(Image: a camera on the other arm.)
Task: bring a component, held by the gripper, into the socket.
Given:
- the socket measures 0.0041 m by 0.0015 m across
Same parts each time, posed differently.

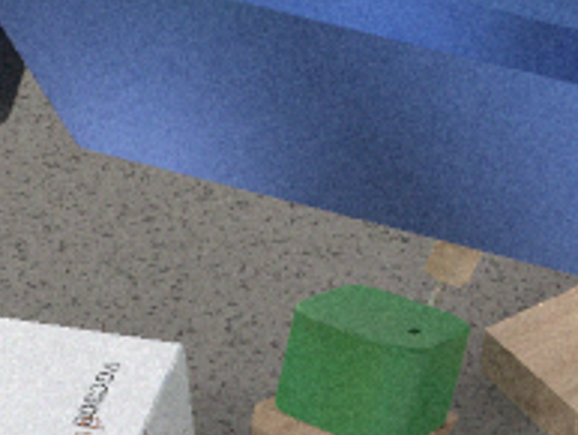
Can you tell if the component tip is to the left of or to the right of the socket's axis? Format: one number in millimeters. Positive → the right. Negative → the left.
2.0

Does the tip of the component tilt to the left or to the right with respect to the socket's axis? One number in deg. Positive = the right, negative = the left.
-10

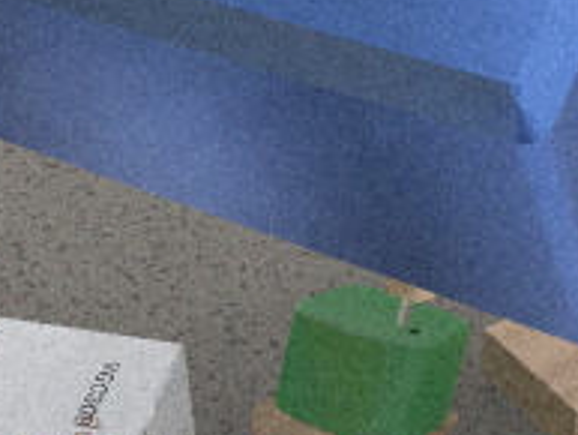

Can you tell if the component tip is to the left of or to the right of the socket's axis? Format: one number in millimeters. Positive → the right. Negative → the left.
-2.3

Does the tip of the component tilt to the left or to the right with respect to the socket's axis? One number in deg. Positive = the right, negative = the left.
0

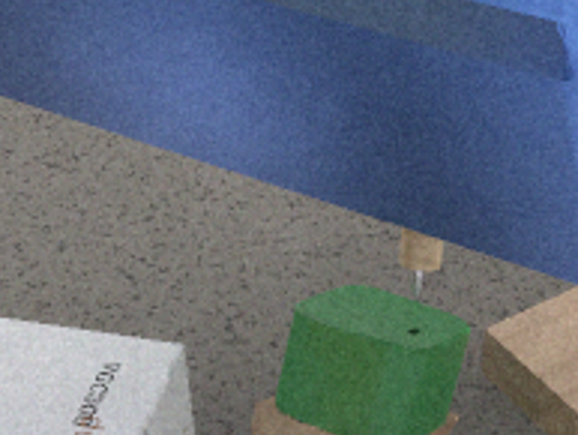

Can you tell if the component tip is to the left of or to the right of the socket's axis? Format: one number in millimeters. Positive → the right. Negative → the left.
-1.5

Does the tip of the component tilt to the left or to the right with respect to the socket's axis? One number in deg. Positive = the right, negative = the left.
7

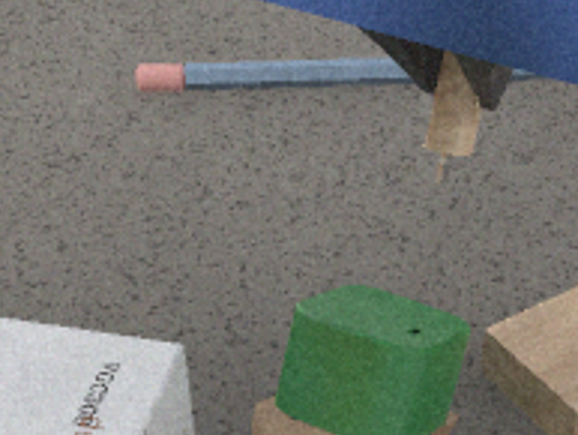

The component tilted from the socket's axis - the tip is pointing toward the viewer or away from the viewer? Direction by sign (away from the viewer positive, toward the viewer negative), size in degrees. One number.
-1

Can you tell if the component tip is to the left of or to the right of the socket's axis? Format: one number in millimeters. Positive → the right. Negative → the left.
-2.0

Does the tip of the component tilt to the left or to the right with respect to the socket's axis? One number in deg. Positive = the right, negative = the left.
2
